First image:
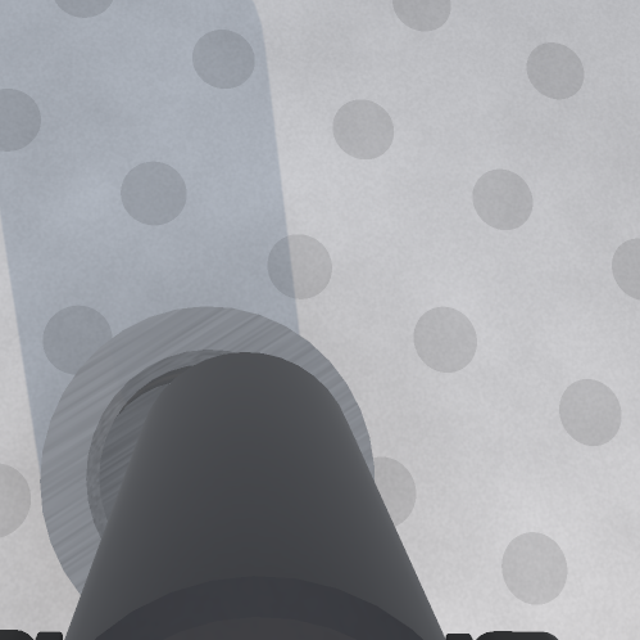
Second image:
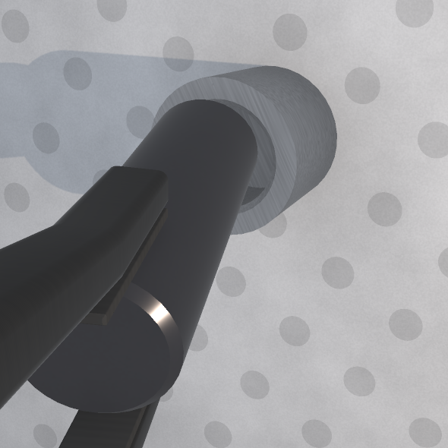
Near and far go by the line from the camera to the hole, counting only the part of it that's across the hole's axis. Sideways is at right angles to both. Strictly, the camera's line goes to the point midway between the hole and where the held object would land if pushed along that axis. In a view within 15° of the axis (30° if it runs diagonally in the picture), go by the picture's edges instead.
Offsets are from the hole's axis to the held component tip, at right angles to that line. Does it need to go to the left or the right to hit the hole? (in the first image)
left

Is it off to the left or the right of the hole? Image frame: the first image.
right

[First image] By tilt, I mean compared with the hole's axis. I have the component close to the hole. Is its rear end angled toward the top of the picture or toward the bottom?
Bottom

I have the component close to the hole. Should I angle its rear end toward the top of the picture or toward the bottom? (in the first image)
Top

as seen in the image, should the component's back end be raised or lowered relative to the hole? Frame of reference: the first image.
it should be raised.

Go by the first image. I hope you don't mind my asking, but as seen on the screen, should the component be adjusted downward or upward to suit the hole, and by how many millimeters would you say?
Downward, 2.2 mm

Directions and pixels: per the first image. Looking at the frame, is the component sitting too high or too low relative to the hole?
Too high

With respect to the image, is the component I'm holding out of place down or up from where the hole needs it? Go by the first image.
up

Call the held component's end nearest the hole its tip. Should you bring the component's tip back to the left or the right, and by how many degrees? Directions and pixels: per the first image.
The left, 8.0°

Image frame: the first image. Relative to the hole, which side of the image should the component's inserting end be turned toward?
Left

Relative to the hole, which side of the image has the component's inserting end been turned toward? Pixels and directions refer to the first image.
Right
